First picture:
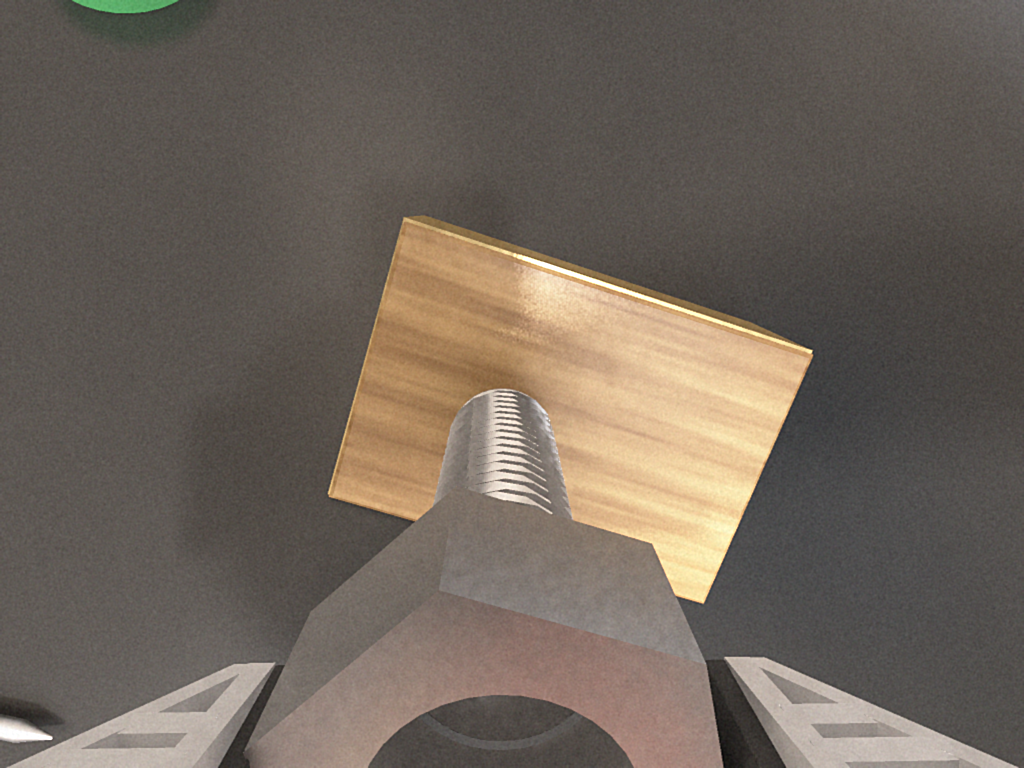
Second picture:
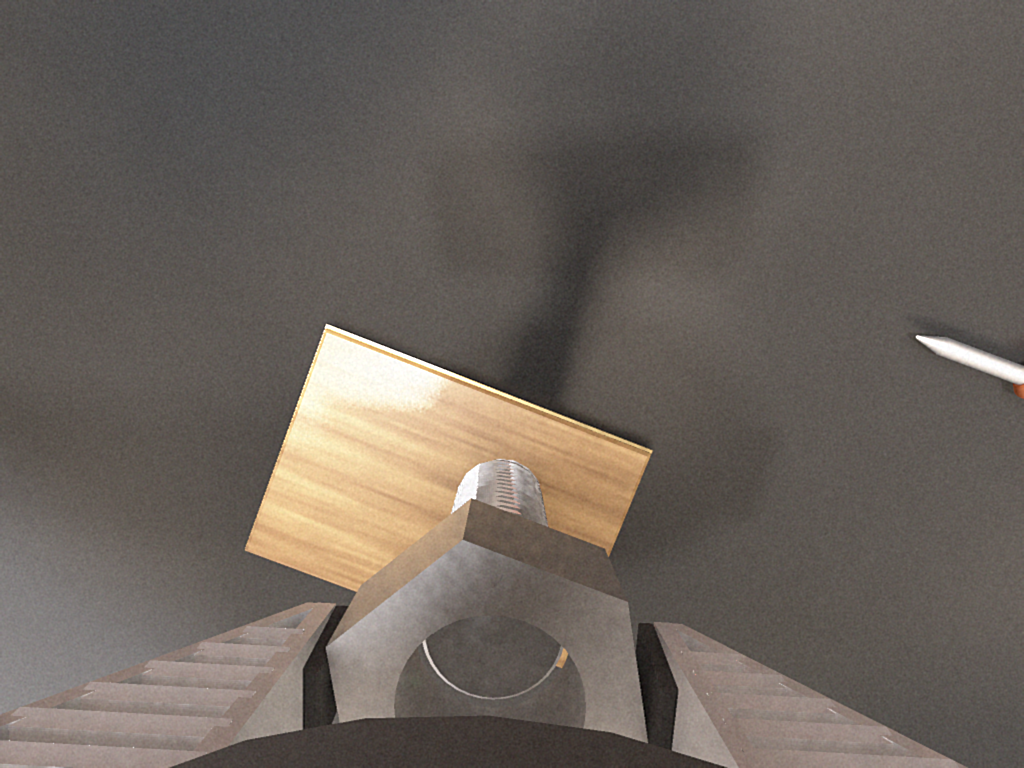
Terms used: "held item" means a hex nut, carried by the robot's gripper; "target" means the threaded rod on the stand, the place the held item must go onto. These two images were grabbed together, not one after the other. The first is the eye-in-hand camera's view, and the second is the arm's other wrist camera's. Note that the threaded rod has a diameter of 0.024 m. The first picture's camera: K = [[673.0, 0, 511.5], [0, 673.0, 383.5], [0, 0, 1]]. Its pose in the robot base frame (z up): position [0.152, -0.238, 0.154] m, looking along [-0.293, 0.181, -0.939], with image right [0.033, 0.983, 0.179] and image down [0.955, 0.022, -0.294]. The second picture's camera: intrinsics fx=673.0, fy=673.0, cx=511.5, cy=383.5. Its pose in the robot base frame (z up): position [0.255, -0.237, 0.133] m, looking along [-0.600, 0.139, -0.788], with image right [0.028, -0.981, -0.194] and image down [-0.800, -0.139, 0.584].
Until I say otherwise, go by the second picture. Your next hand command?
It's lined up and straight, so slide it straight on.
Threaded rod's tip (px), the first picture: (501, 662)
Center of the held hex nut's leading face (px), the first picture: (501, 661)
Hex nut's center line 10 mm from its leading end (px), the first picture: (501, 726)
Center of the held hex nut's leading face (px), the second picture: (493, 633)
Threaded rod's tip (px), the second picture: (493, 632)
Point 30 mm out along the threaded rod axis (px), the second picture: (488, 753)
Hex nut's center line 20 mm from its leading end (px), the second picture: (490, 706)
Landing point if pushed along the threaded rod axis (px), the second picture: (493, 633)
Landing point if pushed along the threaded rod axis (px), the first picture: (501, 660)
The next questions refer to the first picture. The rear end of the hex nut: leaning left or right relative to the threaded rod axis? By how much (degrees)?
0°
